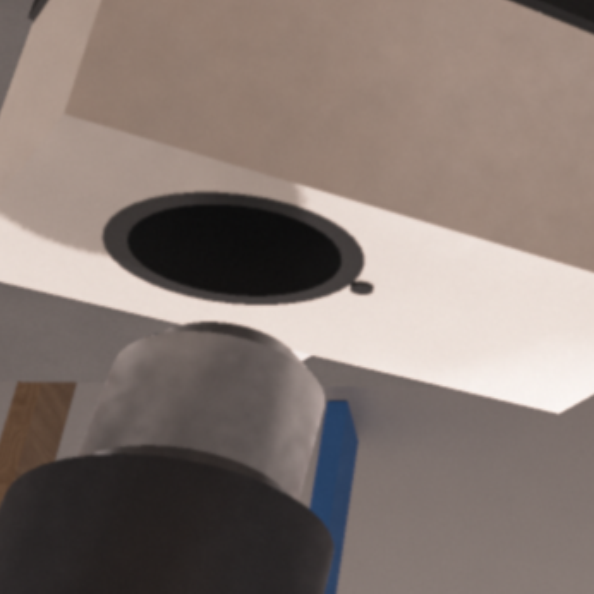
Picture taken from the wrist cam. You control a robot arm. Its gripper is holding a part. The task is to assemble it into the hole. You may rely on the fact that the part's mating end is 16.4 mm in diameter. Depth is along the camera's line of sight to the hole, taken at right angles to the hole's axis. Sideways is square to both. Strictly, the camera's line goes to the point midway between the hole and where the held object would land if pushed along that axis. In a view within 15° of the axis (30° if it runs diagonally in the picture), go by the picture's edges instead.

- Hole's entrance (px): (236, 252)
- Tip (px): (229, 360)
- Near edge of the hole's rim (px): (246, 205)
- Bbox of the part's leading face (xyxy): [155, 321, 301, 397]
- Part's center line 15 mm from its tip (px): (167, 545)
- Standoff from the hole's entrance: 0.008 m
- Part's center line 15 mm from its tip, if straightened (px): (187, 556)
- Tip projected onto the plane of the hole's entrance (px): (248, 269)

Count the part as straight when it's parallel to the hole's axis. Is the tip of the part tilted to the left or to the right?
The tip is tilted to the right.

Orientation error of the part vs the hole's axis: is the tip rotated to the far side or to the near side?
Far side

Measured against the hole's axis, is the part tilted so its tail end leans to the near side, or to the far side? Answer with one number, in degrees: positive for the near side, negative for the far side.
7

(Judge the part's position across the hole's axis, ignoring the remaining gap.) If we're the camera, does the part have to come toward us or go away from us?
toward us

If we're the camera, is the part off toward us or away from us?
away from us
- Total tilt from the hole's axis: 9°
